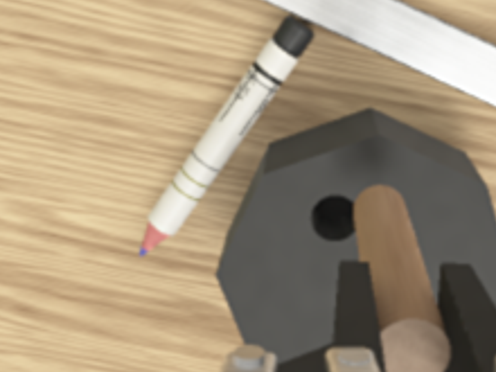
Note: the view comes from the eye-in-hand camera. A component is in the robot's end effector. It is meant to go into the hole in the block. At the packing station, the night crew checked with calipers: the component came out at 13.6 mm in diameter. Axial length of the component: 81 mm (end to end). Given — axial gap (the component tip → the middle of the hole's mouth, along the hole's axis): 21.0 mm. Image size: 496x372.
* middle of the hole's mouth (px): [335, 218]
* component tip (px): [379, 210]
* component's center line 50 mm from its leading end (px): [396, 284]
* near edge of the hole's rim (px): [331, 195]
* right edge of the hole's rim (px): [359, 214]
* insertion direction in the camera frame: [0.03, -0.38, 0.92]
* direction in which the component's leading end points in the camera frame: [0.03, -0.38, 0.92]
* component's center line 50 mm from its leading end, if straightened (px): [396, 284]
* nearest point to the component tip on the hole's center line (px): [337, 243]
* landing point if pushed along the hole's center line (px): [374, 187]
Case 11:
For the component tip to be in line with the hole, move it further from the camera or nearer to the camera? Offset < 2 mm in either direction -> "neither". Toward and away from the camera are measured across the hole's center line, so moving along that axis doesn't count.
further
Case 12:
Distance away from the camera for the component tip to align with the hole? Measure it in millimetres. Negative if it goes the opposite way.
7.6
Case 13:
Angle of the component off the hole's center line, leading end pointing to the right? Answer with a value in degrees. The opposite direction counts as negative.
0
